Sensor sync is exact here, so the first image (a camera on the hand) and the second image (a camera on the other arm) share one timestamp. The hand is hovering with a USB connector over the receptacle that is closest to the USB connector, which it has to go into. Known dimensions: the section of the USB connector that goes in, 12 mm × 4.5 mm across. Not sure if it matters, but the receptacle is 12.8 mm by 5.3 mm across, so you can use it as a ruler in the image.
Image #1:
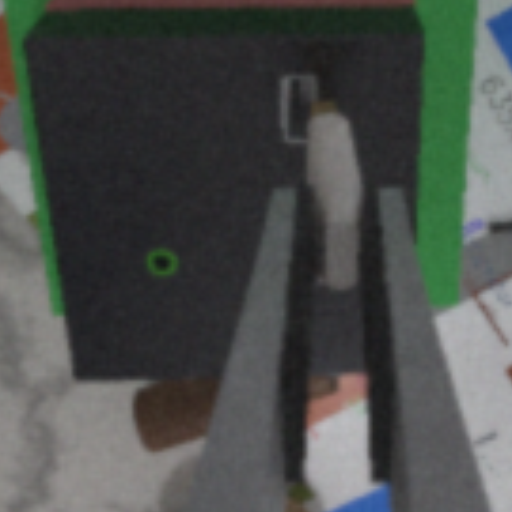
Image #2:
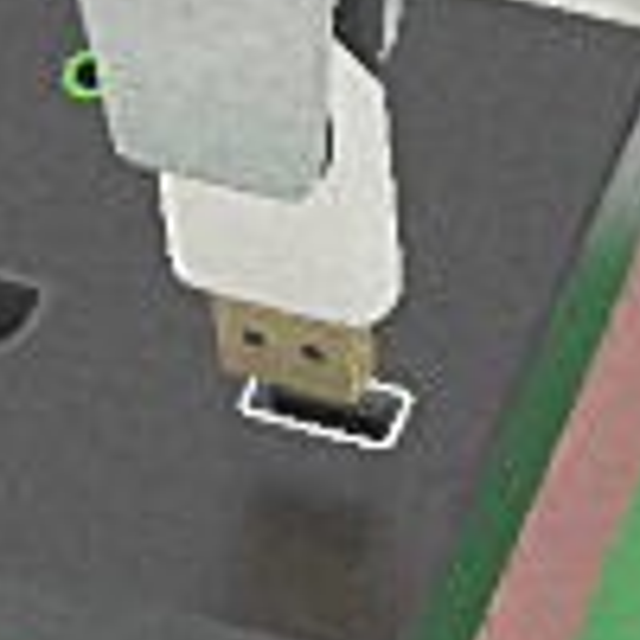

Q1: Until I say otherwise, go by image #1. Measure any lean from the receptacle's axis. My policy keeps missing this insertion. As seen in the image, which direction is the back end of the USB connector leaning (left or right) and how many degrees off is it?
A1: Right, 2 degrees
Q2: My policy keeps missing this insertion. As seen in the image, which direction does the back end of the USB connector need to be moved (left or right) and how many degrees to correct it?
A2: Left, 2 degrees
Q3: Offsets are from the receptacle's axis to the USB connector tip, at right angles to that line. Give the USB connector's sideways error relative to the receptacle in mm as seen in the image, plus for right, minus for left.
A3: +4.4 mm
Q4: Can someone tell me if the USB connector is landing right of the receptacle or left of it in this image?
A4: It's landing right of it.
